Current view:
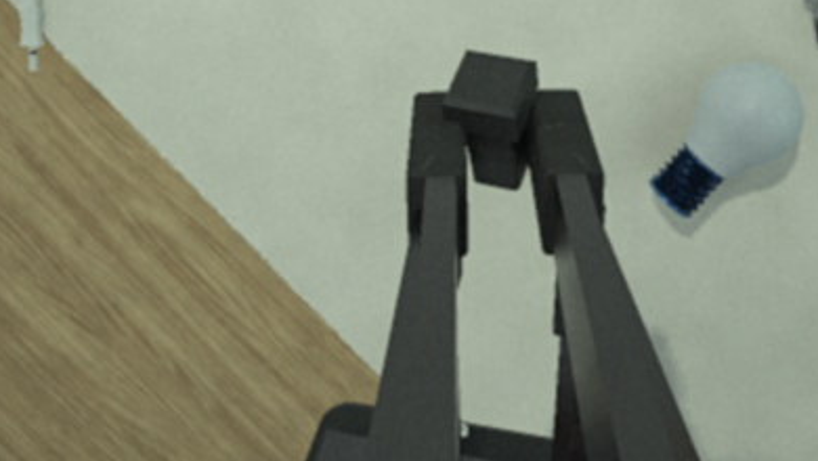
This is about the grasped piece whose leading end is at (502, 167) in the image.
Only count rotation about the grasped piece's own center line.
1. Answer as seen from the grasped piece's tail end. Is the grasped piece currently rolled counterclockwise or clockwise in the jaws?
clockwise
